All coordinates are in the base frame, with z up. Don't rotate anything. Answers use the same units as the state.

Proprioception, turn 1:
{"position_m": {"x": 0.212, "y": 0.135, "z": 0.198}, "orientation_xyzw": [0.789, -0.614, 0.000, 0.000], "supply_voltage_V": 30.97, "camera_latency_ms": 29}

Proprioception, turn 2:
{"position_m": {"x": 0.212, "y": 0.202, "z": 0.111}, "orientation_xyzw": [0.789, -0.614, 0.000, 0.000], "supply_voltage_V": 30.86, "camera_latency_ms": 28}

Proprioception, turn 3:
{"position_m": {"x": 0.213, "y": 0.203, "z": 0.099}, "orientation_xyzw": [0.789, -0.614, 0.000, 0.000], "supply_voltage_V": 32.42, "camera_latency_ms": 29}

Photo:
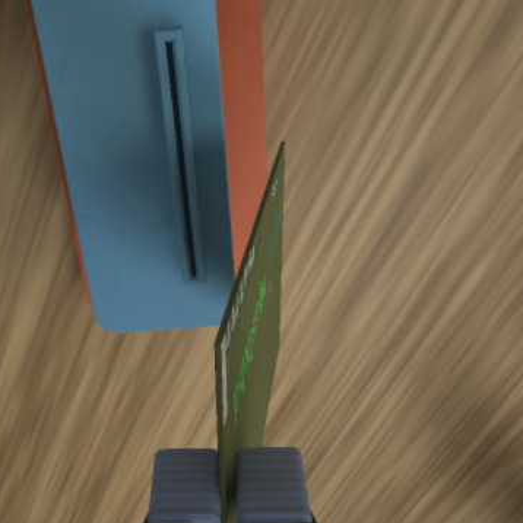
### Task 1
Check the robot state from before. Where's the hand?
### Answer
{"x": 0.213, "y": 0.203, "z": 0.099}

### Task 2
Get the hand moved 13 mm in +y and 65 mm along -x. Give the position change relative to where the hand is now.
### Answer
{"x": -0.065, "y": 0.013, "z": 0.000}
